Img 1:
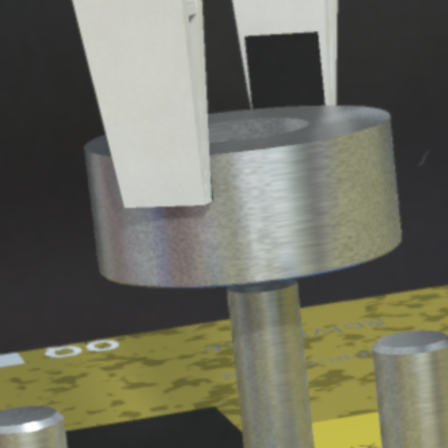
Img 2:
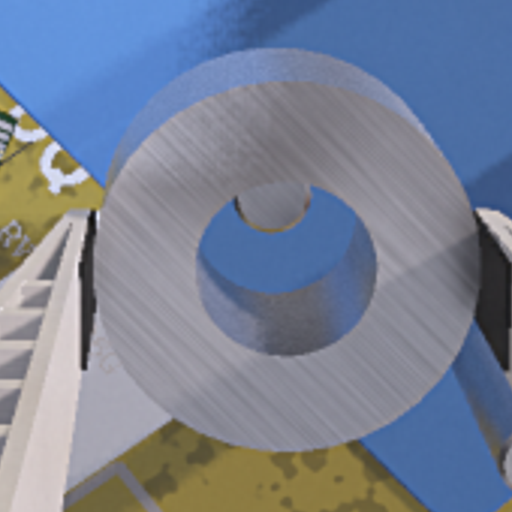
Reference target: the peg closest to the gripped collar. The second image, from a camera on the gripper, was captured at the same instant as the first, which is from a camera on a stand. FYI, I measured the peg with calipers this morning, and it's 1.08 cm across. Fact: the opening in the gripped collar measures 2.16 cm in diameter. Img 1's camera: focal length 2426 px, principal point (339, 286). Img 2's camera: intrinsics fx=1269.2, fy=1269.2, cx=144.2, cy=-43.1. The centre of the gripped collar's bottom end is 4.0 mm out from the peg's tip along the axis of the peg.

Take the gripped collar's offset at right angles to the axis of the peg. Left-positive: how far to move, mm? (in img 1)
-1.2 mm
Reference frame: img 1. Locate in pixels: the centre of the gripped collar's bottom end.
(250, 254)
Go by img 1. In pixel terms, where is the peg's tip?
(261, 280)
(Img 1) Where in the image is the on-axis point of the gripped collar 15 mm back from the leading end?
(240, 156)
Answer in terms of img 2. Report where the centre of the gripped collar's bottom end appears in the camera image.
(274, 215)
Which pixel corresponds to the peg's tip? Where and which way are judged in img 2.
(272, 196)
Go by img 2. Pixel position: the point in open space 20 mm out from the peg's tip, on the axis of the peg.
(283, 250)
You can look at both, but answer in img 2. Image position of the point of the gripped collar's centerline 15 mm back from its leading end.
(283, 257)
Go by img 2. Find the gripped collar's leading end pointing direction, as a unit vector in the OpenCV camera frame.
[0.03, -0.14, 0.99]
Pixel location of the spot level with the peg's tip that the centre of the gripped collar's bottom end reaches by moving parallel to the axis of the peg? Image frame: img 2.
(271, 205)
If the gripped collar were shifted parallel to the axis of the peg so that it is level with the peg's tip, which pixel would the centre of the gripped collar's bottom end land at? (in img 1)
(253, 280)
